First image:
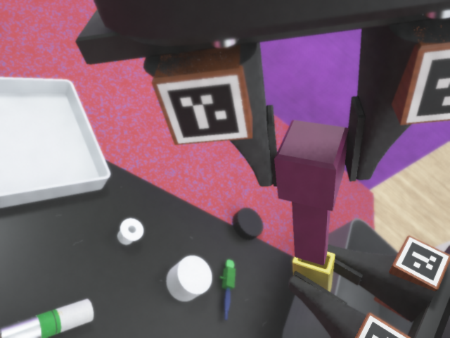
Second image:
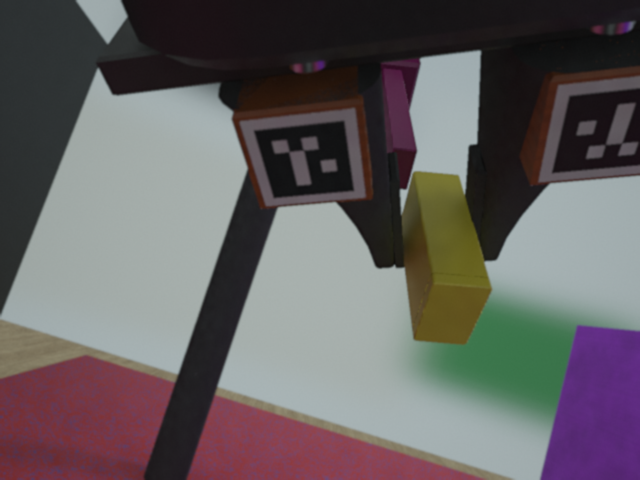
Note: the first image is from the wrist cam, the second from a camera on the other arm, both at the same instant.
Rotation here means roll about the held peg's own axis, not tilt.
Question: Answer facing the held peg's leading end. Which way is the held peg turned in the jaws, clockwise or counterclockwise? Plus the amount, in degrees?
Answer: Counterclockwise, 21 deg
